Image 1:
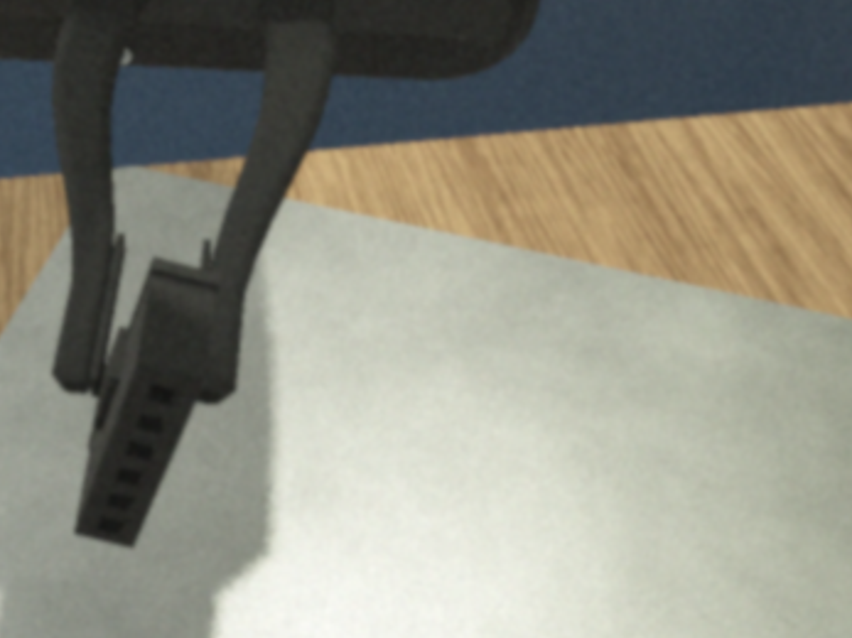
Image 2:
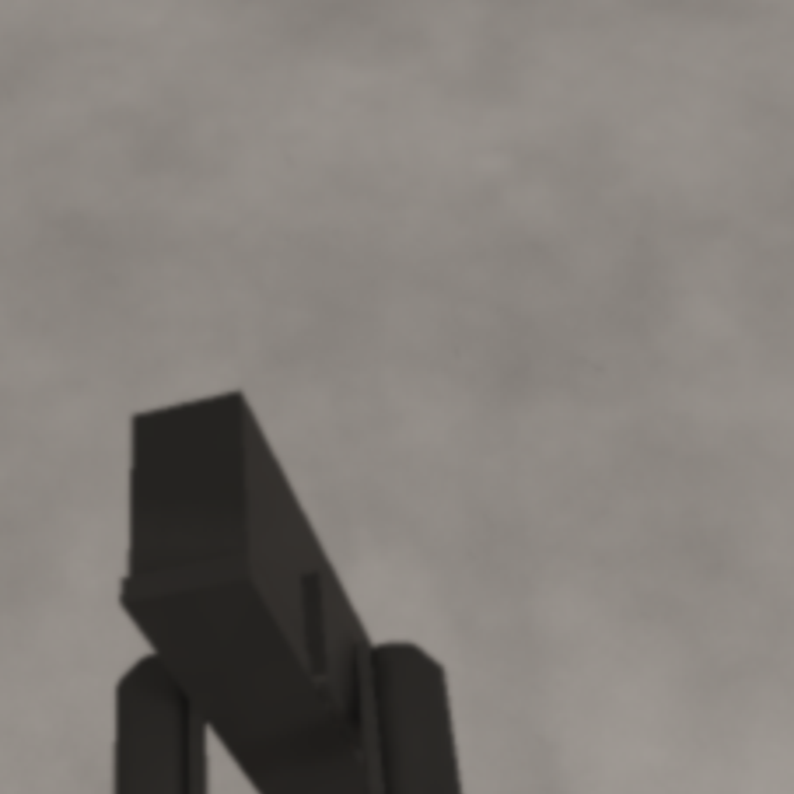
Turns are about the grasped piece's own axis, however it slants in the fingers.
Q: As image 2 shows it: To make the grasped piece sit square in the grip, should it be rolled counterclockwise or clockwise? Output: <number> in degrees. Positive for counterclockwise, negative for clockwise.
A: -15

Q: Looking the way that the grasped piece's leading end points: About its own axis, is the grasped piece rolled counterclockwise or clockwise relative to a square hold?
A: Counterclockwise
